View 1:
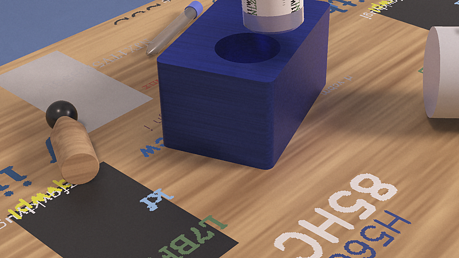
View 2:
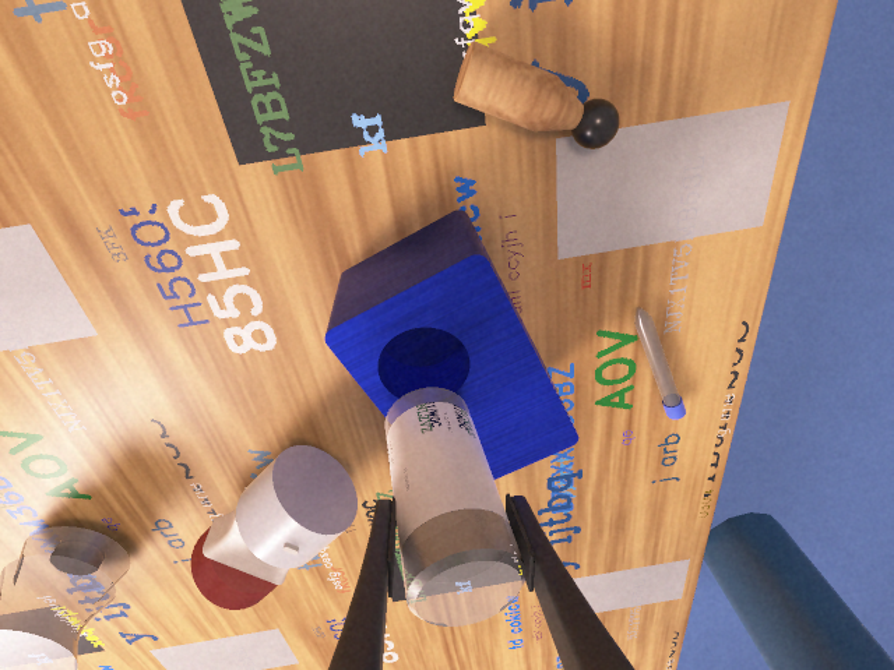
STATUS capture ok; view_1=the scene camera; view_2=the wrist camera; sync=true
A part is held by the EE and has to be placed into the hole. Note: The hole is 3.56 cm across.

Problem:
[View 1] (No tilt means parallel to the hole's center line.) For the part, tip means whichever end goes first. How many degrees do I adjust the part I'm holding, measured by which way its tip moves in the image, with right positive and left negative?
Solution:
-4°
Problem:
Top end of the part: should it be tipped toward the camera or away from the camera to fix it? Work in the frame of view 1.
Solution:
toward
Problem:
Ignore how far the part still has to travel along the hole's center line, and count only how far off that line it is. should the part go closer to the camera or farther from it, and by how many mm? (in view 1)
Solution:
closer to the camera, 12.6 mm
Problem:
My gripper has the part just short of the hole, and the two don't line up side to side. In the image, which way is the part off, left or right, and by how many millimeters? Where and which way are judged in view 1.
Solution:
Right, 14.1 mm
